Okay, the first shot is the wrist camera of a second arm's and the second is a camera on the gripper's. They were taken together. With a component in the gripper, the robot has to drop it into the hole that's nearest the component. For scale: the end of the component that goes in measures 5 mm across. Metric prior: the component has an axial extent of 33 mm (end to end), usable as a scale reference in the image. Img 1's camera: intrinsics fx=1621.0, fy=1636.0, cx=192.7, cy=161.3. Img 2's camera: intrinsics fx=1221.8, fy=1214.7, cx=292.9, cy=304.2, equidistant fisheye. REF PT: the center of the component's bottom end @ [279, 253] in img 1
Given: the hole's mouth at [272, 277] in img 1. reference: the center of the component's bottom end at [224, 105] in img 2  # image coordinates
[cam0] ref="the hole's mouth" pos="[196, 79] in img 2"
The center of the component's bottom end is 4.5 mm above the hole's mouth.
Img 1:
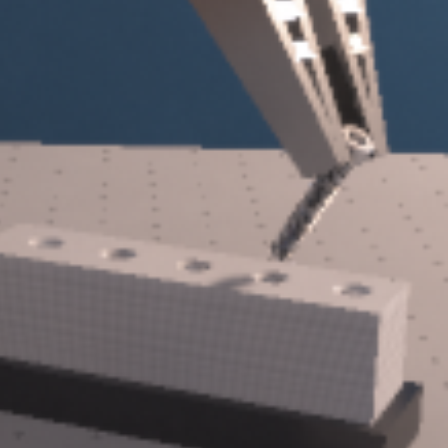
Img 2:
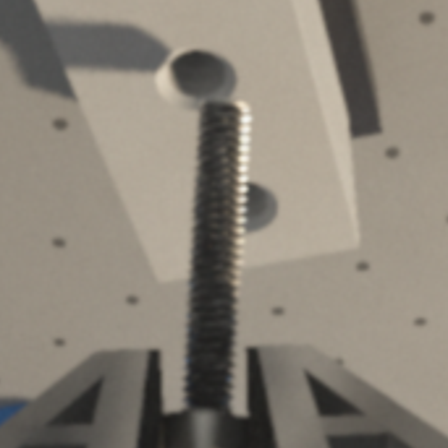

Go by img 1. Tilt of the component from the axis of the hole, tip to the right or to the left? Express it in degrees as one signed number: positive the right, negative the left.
-26
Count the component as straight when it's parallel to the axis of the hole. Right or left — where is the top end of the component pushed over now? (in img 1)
It is pushed over to the right.
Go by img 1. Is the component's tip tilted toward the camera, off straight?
No.
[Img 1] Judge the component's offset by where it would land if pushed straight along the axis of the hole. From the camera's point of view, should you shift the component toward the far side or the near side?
The near side
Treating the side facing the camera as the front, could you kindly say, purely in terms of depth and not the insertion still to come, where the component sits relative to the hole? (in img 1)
Behind it
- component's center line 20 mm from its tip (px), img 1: [325, 186]
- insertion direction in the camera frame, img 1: [-0.04, 0.97, 0.23]
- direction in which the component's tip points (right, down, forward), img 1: [-0.44, 0.71, 0.54]
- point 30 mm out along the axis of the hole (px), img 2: [184, 305]
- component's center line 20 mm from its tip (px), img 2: [212, 313]
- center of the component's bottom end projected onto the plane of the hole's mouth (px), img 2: [225, 77]
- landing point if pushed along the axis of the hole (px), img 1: [278, 274]
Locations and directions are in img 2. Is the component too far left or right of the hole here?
right
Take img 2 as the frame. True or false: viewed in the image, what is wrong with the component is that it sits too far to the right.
True
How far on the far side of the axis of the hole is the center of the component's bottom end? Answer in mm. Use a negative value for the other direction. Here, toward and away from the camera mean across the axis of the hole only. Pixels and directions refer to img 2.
-0.5
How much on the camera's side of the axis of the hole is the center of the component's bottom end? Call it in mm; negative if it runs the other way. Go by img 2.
+0.5
